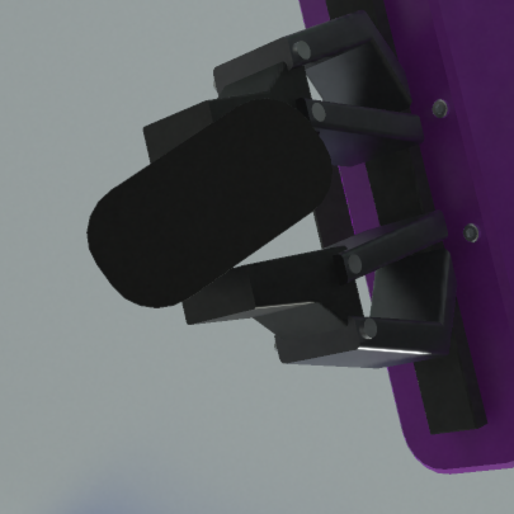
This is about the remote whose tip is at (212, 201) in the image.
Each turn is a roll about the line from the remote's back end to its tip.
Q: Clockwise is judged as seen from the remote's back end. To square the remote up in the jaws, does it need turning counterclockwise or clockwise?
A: Counterclockwise
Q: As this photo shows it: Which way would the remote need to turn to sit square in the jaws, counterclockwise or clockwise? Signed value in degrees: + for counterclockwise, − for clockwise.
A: -22
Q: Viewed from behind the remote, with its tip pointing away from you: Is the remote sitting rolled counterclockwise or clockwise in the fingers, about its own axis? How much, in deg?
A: Clockwise, 22°
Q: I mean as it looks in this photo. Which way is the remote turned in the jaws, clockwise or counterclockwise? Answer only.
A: Counterclockwise
